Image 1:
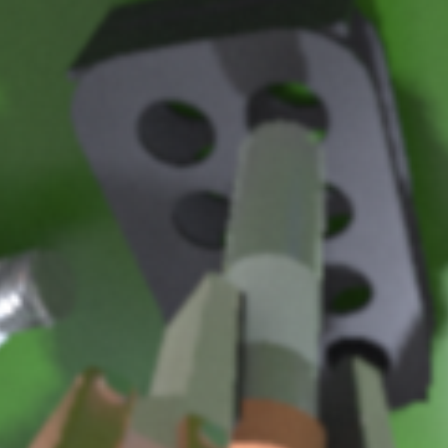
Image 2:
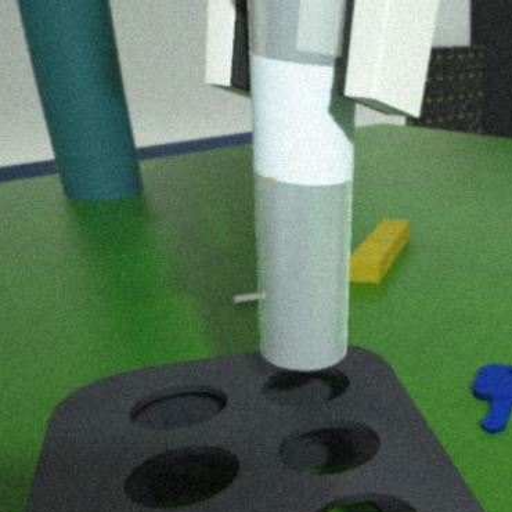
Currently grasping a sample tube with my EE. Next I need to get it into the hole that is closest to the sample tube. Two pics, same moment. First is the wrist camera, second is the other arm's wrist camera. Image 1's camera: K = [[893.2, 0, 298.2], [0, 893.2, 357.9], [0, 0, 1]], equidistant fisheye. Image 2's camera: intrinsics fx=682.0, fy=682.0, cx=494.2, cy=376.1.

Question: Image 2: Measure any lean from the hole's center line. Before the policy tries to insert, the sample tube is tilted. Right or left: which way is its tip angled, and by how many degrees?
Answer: Left, 5 degrees
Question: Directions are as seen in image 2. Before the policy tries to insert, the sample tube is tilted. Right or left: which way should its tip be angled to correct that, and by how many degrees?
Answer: Right, 5 degrees
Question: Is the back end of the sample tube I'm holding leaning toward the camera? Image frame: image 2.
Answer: Yes.
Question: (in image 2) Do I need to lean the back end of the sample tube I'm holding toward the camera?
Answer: No.
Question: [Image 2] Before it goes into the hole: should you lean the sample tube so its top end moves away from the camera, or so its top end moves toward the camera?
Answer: away
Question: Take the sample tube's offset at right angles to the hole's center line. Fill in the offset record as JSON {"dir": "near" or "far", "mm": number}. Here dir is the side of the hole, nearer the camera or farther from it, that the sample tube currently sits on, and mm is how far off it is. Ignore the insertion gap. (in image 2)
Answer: {"dir": "near", "mm": 3}
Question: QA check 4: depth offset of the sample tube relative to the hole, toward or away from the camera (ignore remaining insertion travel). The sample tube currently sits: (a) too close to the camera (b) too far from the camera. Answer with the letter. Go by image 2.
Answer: a
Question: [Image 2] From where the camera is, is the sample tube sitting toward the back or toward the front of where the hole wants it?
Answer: front
